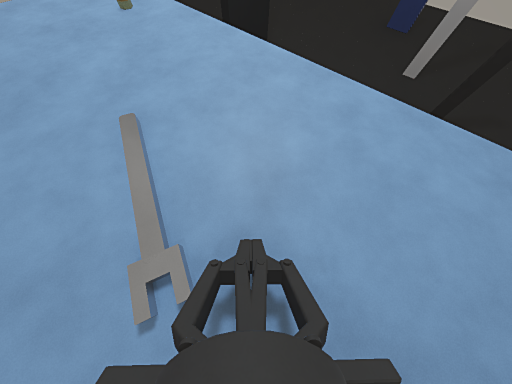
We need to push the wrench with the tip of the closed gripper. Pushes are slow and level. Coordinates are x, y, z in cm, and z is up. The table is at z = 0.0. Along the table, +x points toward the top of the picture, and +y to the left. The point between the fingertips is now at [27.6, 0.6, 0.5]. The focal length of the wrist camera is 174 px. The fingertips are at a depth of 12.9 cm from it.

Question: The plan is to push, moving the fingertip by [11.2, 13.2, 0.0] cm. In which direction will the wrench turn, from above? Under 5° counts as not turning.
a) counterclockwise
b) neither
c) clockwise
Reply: a

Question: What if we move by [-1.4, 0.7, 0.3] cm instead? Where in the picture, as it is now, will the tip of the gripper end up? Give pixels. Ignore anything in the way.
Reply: [240, 265]
